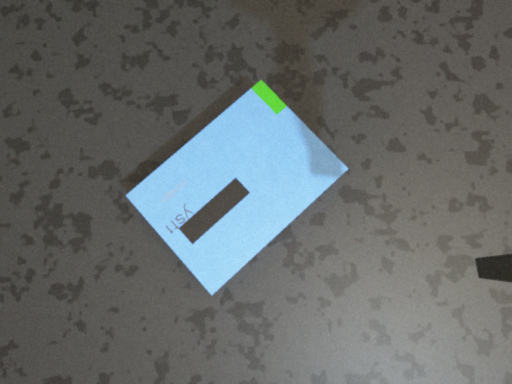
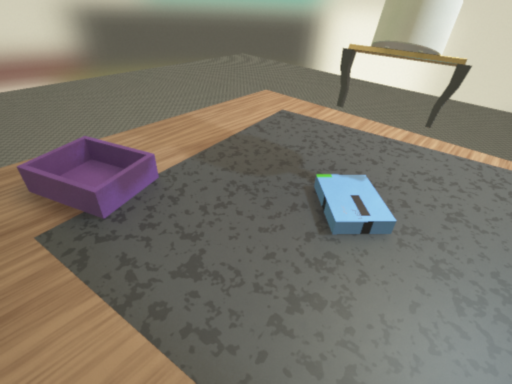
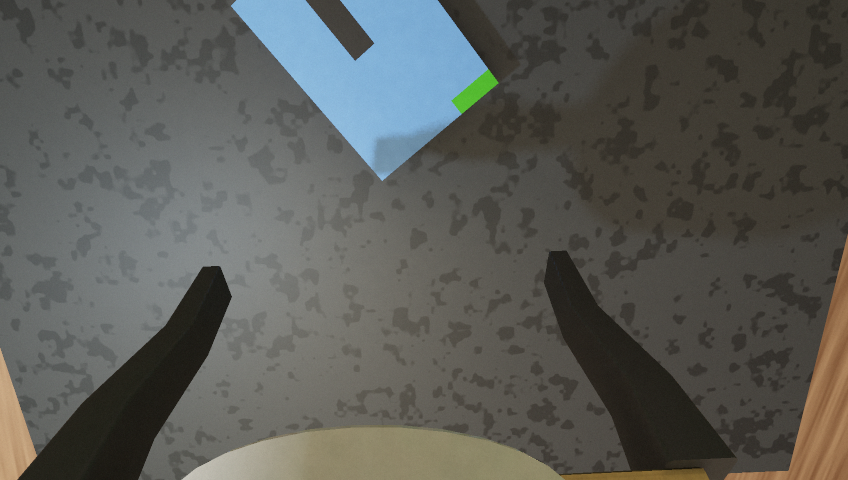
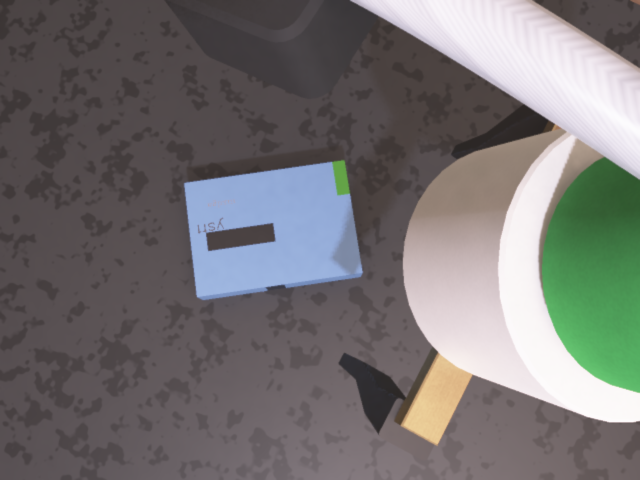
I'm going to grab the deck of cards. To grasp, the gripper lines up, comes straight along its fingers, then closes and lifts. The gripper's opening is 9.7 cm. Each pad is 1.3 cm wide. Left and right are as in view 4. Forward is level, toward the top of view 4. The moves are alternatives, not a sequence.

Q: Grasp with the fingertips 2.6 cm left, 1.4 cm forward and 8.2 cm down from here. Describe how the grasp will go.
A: It slips out as the fingers close.

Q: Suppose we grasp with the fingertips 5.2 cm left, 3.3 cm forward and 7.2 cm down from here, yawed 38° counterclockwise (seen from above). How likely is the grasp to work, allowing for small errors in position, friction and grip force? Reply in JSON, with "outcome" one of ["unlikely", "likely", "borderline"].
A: {"outcome": "borderline"}

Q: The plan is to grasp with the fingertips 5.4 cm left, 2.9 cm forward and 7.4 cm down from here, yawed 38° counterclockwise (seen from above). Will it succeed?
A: Yes.

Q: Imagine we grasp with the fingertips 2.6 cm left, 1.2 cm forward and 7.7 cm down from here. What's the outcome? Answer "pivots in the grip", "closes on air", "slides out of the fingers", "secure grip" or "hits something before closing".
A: slides out of the fingers

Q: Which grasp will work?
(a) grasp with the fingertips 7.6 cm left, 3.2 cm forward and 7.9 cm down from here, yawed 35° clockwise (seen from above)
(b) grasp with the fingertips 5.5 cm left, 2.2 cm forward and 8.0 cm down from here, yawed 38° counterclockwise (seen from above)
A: (b)

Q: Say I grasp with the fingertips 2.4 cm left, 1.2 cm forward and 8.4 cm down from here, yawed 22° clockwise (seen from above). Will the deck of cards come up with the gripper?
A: No.

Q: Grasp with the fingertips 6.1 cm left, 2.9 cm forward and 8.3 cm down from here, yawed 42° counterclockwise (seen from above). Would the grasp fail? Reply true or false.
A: false

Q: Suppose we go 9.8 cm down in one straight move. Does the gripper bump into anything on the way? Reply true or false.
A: true

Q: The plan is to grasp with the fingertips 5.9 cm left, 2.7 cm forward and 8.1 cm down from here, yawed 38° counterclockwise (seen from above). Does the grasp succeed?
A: Yes.

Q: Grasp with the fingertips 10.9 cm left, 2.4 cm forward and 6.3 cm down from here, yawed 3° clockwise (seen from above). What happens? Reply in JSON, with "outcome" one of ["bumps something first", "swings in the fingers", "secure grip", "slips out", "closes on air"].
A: {"outcome": "closes on air"}

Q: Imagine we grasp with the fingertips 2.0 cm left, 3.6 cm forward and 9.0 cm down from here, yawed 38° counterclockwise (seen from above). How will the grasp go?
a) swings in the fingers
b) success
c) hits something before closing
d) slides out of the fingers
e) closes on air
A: c

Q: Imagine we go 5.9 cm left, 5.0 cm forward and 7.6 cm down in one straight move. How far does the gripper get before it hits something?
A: About 10.0 cm

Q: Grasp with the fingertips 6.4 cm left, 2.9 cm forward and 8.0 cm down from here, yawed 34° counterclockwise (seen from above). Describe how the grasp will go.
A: It's held firmly, and lifts cleanly.
